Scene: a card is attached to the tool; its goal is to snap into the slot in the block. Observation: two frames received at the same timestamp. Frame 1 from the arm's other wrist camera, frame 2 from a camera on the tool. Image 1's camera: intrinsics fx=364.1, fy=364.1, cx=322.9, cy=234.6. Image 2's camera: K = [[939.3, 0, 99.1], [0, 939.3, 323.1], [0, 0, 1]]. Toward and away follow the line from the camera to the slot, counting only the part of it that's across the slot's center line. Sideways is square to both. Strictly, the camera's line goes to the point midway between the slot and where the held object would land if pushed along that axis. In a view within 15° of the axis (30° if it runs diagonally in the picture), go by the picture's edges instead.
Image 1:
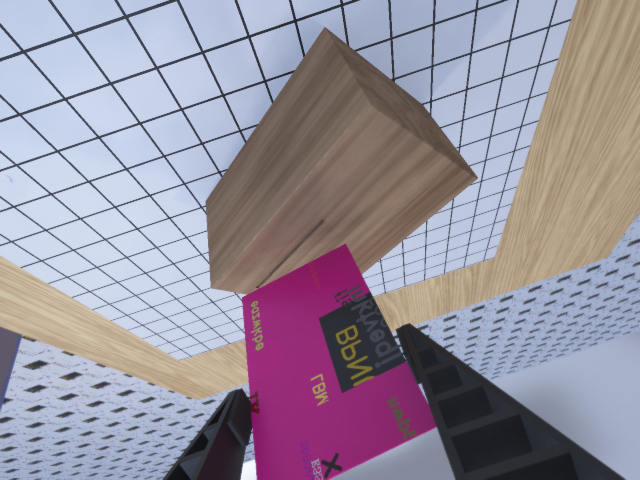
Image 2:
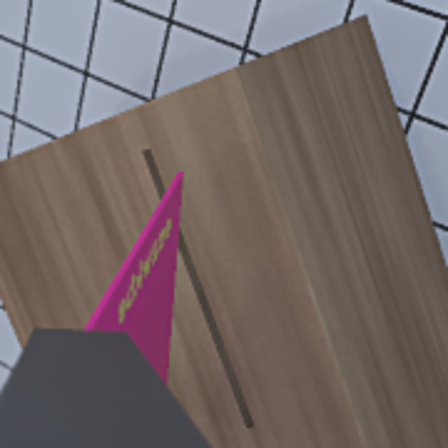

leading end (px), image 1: [293, 271]
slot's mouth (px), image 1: [287, 256]
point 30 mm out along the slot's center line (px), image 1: [300, 313]
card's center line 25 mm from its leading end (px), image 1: [304, 309]
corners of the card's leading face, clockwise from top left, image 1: [244, 295], [342, 244], [343, 245], [245, 296]
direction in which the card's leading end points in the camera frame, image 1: [-0.24, -0.54, 0.81]
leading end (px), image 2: [170, 309]
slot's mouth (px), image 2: [200, 293]
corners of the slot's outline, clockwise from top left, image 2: [142, 153], [151, 150], [254, 424], [245, 425]
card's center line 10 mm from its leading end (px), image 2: [155, 341]
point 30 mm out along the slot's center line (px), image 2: [108, 361]
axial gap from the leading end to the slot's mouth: 7.6 mm
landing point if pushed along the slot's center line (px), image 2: [191, 294]
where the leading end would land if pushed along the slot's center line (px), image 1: [290, 257]
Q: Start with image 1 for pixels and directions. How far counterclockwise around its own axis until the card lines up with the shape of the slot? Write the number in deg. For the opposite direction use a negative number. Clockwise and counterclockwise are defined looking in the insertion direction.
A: 31
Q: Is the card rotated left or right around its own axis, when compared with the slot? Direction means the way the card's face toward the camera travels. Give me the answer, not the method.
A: right
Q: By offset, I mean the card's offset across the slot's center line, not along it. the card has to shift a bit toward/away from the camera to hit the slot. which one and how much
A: toward, 1.3 mm
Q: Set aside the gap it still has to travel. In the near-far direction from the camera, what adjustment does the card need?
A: Move it nearer the camera.
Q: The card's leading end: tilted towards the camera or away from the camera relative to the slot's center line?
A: away
